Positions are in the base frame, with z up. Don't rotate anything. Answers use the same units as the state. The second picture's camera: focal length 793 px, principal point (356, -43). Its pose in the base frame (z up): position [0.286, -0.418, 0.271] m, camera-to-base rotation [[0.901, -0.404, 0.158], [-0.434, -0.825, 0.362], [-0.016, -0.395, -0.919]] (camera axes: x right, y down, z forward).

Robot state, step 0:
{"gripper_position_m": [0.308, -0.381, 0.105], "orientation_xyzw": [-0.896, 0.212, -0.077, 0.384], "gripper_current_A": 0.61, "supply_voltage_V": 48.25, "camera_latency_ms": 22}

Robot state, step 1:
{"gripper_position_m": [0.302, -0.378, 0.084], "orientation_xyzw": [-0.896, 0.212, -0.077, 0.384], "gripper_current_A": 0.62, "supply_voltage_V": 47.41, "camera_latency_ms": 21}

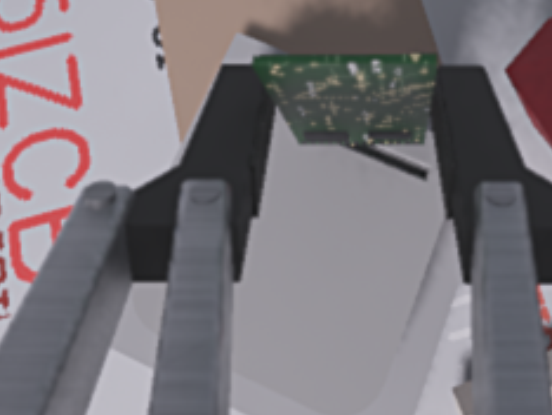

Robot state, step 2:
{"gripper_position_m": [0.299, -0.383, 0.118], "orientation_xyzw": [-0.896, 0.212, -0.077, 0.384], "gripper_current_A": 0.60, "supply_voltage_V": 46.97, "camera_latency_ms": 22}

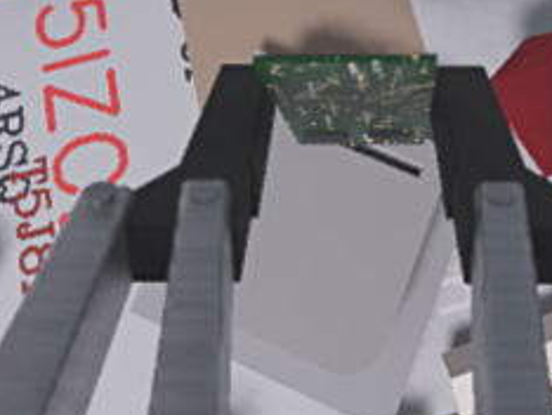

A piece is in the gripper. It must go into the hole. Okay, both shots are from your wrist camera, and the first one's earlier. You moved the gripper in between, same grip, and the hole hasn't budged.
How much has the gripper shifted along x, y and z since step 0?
[-0.009, -0.002, 0.013]
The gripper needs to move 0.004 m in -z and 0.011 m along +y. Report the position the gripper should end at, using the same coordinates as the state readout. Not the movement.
[0.299, -0.372, 0.114]
